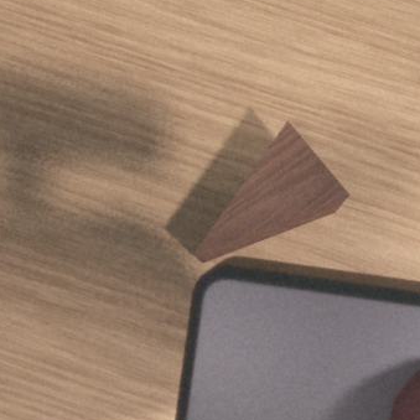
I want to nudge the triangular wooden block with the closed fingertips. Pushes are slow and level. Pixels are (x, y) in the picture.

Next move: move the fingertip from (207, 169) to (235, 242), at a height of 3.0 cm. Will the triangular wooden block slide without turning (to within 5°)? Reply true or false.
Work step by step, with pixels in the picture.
In the picture, it goes mostly down.
The center of mass is at (275, 199). Projected to the push's height, it's at (276, 195).
The push's line passes left of the center of mass.
Pushing down, left of the center of mass, turns it counterclockwise.
Answer: false
